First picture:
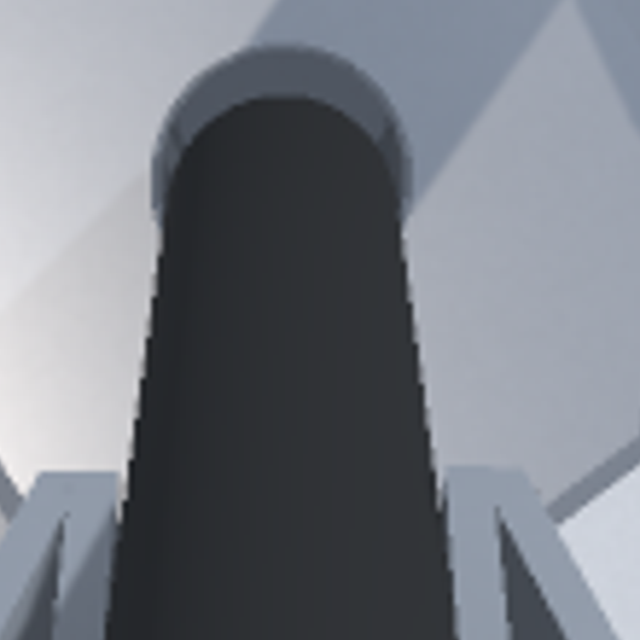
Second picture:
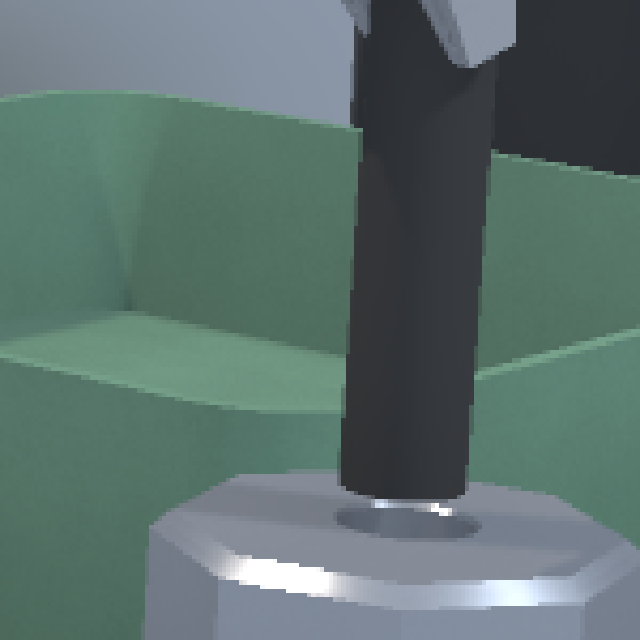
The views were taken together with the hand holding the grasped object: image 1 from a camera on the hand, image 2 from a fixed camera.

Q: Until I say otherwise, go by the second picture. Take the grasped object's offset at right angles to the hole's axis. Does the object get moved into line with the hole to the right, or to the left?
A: right
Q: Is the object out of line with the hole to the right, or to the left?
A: left
